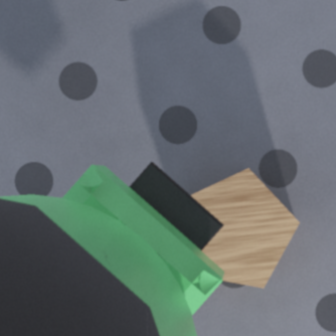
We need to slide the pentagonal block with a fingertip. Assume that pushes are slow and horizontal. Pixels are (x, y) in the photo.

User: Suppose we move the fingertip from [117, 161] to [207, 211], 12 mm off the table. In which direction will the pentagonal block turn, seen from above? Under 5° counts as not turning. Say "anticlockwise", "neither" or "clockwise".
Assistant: neither

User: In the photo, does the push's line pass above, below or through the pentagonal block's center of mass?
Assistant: Through it

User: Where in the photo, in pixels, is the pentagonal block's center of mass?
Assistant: [237, 228]
